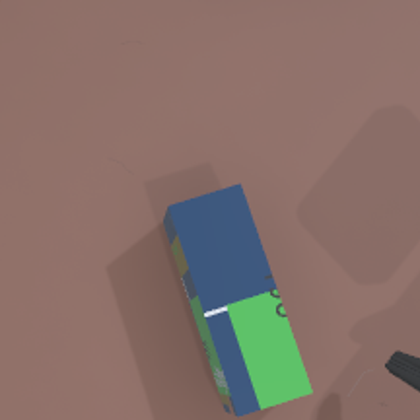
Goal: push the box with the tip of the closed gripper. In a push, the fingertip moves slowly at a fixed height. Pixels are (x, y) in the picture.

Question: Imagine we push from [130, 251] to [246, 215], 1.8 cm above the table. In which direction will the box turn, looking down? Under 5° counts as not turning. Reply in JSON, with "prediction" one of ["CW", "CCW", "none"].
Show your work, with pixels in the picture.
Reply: In the picture, it goes mostly right.
The center of mass is at [232, 301].
The push's line passes above the center of mass.
Pushing right, above the center of mass, turns it clockwise.
Answer: {"prediction": "CW"}
